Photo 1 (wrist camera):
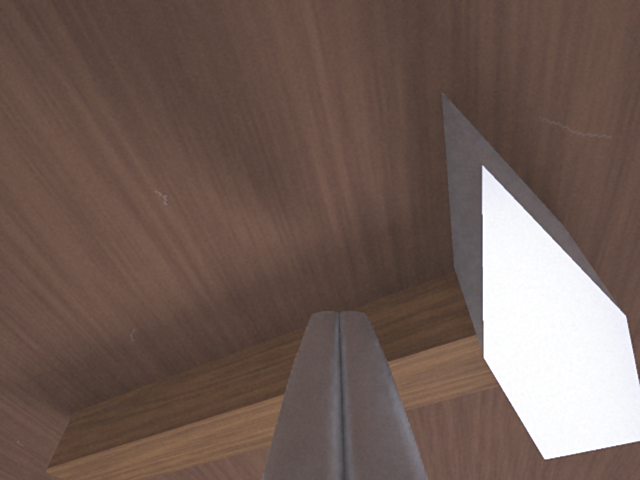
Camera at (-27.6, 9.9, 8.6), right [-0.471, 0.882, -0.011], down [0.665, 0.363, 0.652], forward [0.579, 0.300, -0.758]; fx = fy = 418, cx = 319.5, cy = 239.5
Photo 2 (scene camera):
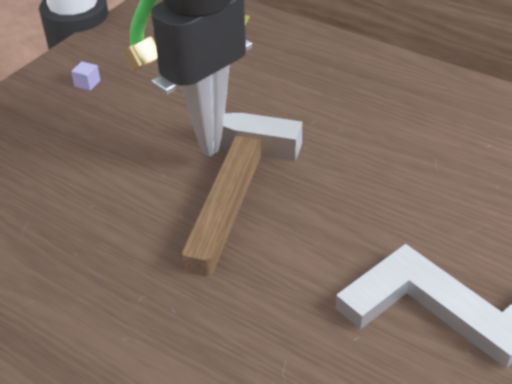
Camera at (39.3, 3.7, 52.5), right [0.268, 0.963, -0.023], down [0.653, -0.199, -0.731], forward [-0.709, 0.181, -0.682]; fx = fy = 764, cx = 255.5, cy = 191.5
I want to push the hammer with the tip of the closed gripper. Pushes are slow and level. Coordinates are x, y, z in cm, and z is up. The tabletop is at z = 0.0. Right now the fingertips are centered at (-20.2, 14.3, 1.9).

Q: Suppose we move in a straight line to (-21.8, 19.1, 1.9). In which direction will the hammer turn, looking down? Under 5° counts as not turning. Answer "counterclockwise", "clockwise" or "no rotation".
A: no rotation

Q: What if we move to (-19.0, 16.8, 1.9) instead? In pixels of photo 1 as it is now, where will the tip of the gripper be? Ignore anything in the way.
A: (394, 370)

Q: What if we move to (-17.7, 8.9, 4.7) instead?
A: (49, 420)
